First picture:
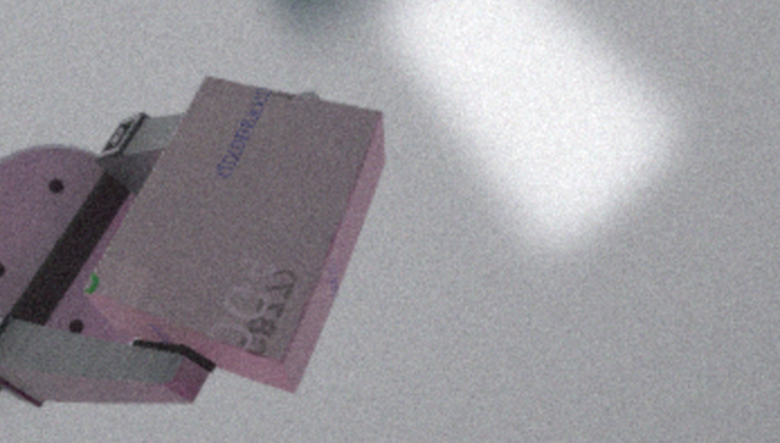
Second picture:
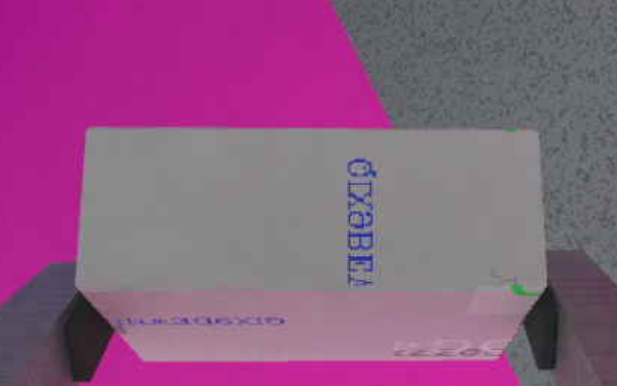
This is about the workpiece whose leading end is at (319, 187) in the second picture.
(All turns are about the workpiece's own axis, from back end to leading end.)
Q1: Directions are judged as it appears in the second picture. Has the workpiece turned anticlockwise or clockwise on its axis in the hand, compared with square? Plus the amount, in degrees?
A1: 1.7 deg clockwise
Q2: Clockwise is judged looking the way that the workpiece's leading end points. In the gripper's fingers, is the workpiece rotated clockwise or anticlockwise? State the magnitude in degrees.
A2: 1.7 deg clockwise
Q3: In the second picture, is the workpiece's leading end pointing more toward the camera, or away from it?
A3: away
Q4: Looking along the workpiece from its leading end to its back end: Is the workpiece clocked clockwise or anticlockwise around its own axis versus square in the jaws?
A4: anticlockwise
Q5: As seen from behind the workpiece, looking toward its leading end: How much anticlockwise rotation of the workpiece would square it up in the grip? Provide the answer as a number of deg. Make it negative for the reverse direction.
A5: 1.7
